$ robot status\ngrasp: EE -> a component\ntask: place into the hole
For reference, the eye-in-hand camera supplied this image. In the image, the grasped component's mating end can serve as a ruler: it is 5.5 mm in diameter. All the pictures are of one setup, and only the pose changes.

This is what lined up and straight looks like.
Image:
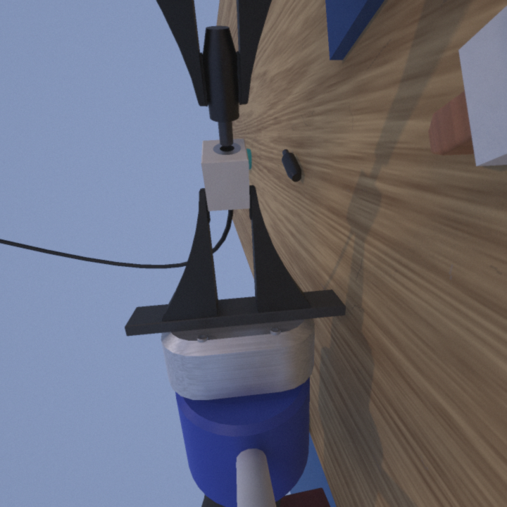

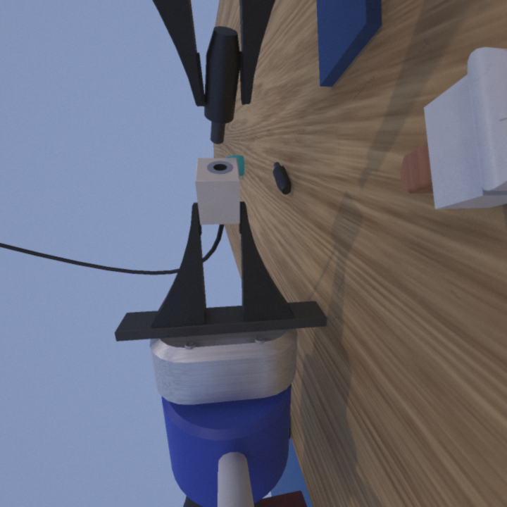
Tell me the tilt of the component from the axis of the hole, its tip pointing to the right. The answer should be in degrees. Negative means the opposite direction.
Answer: -7

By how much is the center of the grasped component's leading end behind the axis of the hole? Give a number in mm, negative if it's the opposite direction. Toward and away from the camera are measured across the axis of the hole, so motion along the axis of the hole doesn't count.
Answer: 1.2

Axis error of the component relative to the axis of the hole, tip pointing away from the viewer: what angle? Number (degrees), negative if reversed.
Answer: 9
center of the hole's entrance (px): x=220, y=167

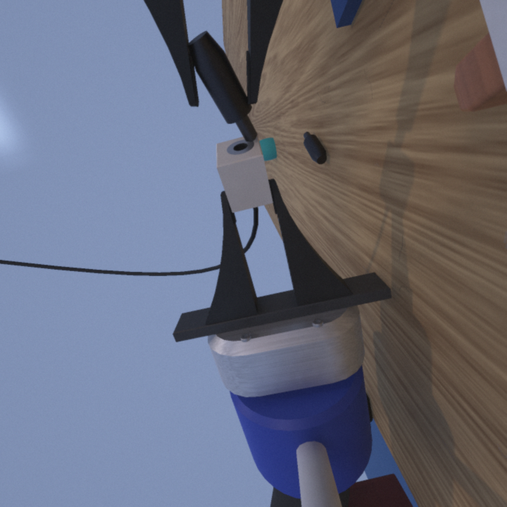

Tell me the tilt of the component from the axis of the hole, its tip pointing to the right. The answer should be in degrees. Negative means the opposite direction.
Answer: 15

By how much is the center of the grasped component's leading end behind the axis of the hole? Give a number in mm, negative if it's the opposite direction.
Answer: 2.2

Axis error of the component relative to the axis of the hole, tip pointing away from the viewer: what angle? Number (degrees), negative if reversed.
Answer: 1
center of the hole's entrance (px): x=240, y=147

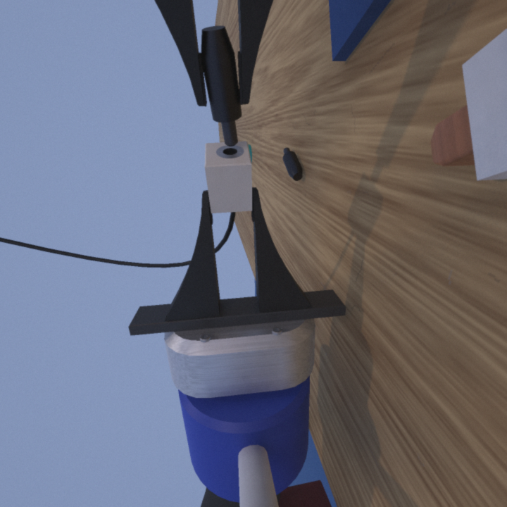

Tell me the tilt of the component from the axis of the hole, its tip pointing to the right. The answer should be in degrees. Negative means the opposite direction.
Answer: 5

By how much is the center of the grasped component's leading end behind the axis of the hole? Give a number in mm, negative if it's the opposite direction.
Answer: 0.8

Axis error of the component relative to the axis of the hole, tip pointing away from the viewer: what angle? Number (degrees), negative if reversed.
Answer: 0
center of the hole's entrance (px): x=230, y=151

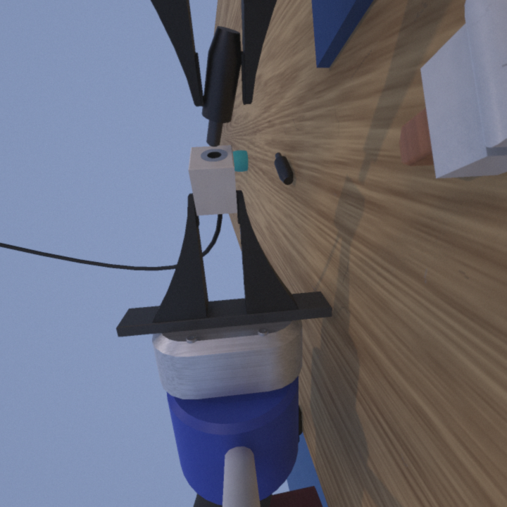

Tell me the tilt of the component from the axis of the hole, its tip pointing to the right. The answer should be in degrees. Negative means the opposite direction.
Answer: -14

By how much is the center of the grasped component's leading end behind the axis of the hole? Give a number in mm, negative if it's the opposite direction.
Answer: -2.0
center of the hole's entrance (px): x=214, y=155

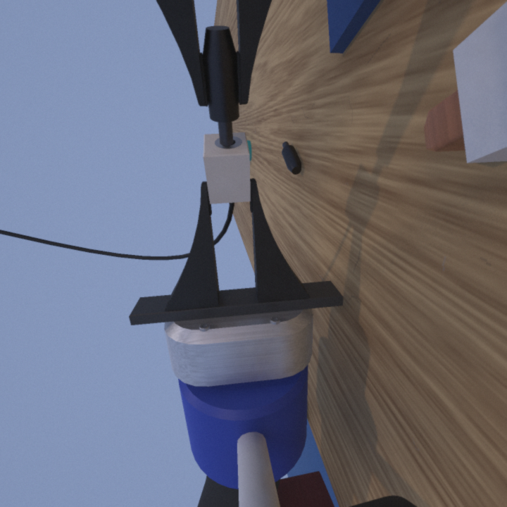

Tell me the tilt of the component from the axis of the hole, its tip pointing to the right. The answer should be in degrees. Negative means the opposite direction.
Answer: 0

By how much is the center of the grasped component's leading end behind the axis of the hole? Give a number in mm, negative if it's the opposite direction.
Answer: -3.4

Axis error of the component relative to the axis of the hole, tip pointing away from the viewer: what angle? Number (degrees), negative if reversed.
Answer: 0
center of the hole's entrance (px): x=228, y=142

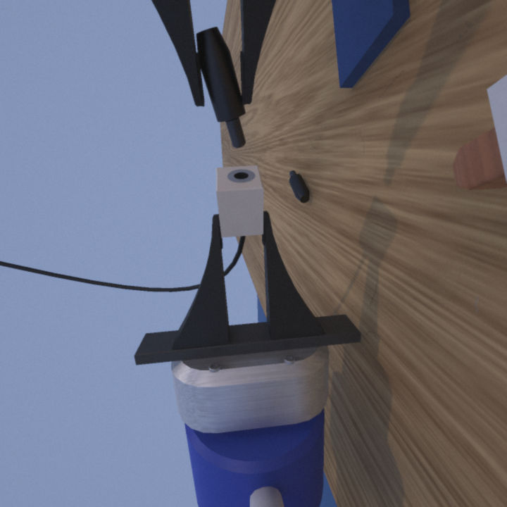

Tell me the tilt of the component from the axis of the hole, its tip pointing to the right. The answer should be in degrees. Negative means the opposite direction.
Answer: 14

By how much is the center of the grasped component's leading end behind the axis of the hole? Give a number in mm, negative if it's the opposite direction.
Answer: 5.0

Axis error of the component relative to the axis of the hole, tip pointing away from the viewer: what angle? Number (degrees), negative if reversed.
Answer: -8
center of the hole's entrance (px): x=241, y=175

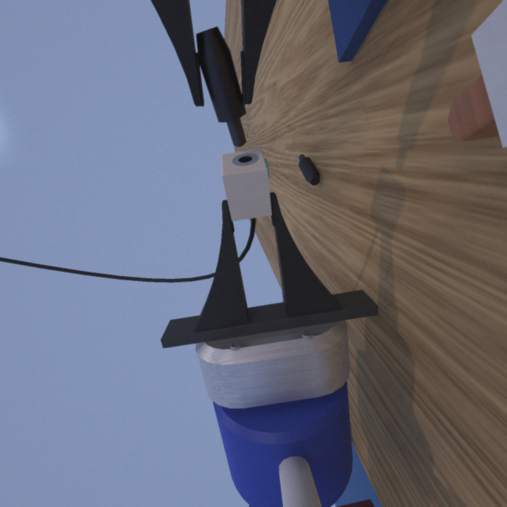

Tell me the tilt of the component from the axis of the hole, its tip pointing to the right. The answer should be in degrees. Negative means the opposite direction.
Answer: 7

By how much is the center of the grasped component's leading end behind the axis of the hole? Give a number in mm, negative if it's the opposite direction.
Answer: -1.4

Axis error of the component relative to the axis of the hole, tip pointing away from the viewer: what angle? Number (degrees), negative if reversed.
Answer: -3
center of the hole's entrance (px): x=245, y=159
